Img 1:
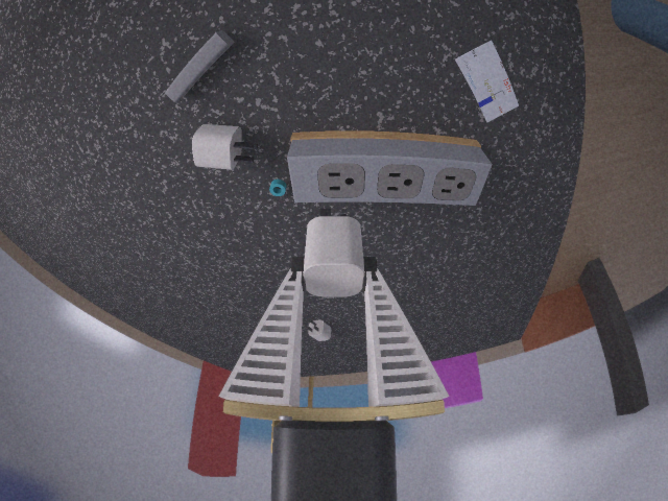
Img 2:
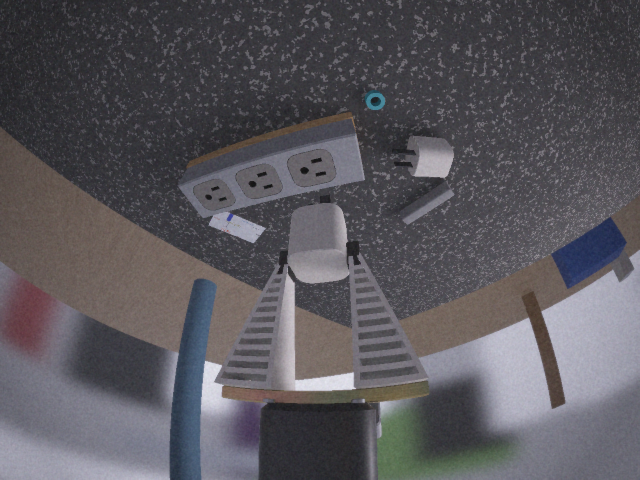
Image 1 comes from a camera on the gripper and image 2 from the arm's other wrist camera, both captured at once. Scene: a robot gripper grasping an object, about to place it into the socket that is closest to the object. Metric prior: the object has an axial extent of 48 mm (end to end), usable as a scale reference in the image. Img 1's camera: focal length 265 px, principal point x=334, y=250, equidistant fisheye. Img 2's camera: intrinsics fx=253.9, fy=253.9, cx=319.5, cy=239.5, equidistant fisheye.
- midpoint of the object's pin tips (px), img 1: x=333, y=216
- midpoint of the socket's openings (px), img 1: x=341, y=181
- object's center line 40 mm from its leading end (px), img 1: x=333, y=269
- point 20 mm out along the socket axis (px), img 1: x=341, y=199
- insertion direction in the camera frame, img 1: [0.02, -0.78, 0.62]
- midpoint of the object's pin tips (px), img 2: x=319, y=204
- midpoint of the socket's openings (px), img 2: x=311, y=169
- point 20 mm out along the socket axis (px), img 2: x=311, y=185
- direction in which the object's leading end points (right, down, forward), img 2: [0.00, -0.78, 0.62]
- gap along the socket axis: 38.6 mm
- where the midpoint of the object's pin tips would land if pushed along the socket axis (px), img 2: x=318, y=169
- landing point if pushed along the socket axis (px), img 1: x=335, y=179
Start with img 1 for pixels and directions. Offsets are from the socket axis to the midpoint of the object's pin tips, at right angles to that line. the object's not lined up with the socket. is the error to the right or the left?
to the left
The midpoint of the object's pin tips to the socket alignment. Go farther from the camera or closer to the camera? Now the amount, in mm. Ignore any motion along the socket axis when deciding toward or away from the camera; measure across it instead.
farther, 1.9 mm
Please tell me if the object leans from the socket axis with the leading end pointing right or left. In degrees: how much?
left, 1 deg
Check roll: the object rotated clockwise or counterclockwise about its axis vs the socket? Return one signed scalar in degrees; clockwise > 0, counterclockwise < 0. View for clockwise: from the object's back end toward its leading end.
2
